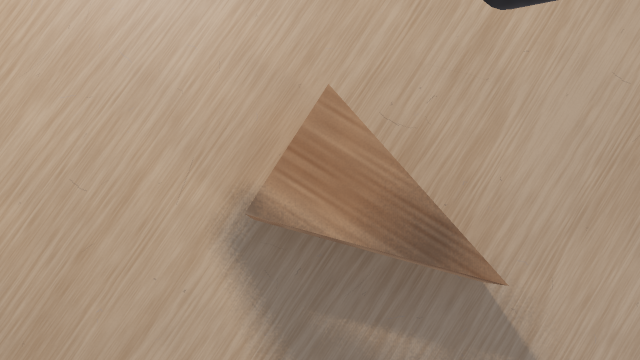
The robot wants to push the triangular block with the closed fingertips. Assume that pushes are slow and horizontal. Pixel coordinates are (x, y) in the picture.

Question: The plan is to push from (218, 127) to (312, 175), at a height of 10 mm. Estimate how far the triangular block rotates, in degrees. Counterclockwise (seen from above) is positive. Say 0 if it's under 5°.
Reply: 0
